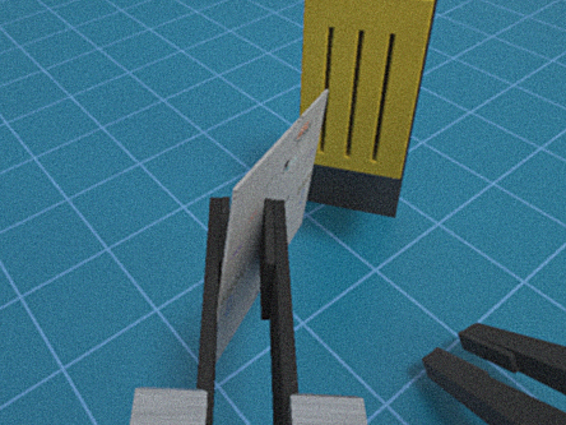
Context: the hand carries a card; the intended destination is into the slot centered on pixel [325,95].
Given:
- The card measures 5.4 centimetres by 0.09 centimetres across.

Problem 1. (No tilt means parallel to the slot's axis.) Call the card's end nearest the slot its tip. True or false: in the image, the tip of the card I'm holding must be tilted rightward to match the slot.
False

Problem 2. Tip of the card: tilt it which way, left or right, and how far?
8° to the left

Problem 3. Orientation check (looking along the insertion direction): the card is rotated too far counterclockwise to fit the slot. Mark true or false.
False

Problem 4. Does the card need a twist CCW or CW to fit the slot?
It needs a 4° twist CCW.

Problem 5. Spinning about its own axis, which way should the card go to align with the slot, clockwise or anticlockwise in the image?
It should go anticlockwise.

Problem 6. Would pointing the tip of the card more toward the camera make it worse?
No

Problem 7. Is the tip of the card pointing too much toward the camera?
No

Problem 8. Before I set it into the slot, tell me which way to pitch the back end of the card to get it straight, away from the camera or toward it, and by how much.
Away from the camera by 16°

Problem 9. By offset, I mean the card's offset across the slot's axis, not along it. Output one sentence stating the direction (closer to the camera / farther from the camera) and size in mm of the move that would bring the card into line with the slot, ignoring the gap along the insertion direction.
Move it 16.4 mm closer to the camera.

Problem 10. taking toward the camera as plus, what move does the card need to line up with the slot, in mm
+16.4 mm
